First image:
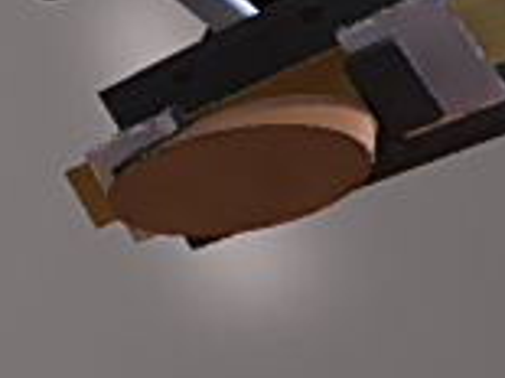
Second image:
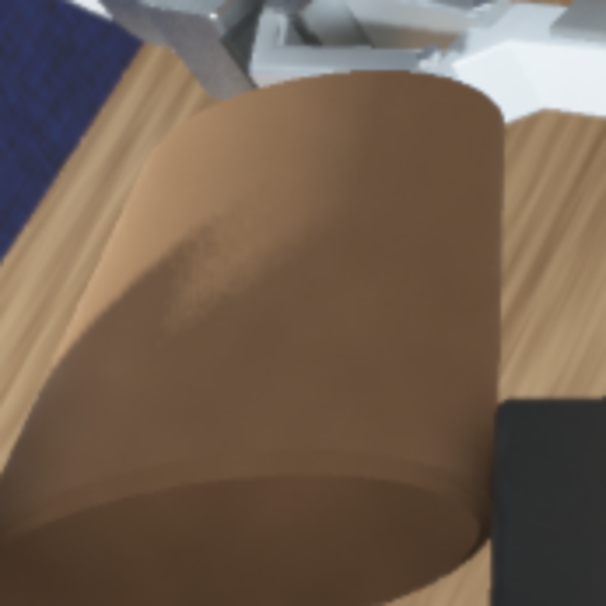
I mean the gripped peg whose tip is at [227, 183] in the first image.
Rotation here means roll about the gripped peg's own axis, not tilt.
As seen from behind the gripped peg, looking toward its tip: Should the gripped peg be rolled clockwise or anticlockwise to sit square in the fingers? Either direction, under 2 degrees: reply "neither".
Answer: clockwise
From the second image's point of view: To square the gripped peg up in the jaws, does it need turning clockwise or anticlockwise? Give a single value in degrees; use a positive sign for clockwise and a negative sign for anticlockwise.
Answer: 12
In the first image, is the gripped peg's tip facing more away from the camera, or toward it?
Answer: toward
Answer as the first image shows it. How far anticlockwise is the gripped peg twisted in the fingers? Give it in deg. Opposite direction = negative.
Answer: -12
